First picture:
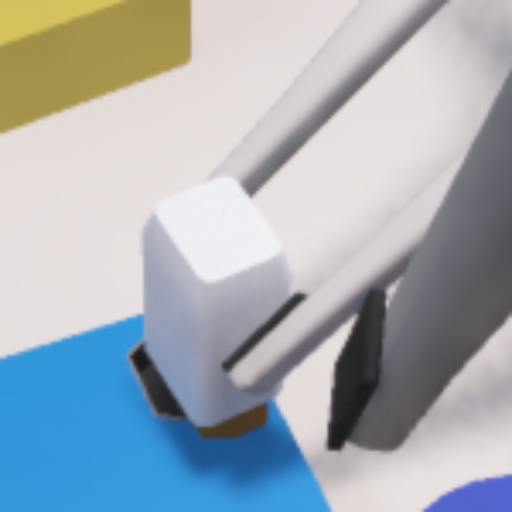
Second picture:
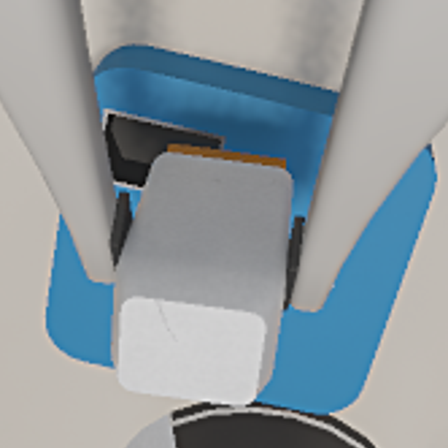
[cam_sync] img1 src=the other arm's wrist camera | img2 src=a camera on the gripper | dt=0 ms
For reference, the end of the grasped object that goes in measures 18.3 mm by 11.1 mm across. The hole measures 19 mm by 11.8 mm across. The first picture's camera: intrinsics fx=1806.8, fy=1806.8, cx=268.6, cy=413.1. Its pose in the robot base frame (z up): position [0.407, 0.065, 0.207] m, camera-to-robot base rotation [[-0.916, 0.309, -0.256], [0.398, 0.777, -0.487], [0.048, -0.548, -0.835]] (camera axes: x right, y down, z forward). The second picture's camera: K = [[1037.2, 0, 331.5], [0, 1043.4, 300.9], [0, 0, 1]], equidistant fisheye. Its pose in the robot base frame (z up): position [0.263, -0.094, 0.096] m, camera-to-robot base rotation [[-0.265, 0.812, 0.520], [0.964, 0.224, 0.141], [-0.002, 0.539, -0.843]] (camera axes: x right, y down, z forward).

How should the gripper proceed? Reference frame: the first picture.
Roll the grasped object 6.3° clockwise, as seen from its rear end. Shift the grasped object 6.6 mm left and 9.7 mm to the far side. Then push it straight in.
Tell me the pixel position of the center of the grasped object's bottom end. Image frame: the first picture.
[211, 397]
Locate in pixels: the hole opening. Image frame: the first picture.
[174, 374]
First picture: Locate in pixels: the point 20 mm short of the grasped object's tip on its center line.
[214, 329]
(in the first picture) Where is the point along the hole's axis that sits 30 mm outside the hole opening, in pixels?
[175, 270]
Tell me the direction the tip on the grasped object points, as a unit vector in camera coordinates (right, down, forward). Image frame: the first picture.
[-0.05, 0.55, 0.84]
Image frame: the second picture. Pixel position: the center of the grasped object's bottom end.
[224, 182]
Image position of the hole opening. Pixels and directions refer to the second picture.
[157, 158]
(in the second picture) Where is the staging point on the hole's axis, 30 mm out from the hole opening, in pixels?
[126, 249]
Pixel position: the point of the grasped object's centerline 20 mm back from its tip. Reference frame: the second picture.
[211, 245]
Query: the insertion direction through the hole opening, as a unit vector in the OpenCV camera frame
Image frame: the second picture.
[0.00, -0.54, 0.84]
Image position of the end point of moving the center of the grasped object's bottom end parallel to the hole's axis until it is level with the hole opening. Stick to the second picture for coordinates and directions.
[228, 162]
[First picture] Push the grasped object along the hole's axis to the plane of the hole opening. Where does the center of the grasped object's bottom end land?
[211, 421]
